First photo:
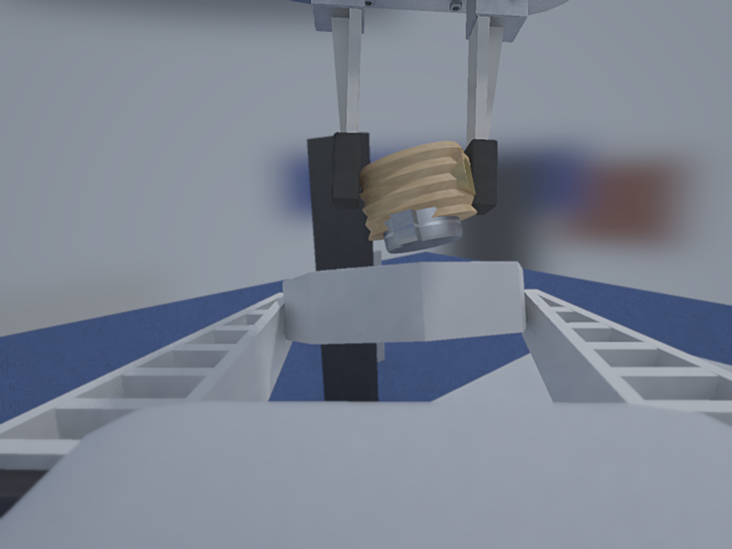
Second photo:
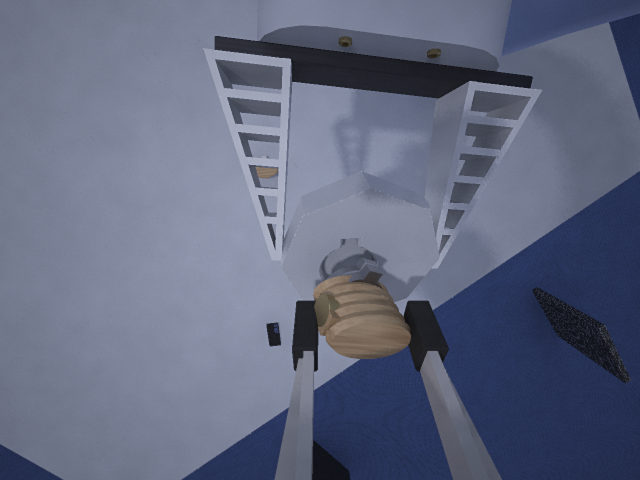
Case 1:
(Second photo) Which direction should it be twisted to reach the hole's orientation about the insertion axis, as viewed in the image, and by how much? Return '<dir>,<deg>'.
counterclockwise,27
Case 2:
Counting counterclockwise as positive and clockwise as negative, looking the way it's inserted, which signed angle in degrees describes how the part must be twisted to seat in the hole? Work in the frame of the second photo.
27°
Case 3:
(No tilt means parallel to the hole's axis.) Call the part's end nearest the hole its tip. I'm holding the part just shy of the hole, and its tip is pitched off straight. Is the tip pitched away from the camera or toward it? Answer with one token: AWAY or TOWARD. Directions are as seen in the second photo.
TOWARD
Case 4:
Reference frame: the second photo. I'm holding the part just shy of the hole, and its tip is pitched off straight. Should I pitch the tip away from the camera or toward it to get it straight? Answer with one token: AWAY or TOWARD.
AWAY
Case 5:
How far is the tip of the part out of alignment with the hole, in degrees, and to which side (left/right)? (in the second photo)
8 degrees, left
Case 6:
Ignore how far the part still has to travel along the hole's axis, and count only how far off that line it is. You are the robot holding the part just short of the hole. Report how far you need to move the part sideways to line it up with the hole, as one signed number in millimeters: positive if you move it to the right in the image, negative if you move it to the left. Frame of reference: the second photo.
+2 mm
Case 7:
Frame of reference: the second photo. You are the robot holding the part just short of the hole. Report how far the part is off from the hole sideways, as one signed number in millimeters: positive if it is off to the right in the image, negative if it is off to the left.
-2 mm
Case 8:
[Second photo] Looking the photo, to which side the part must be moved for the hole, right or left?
Right
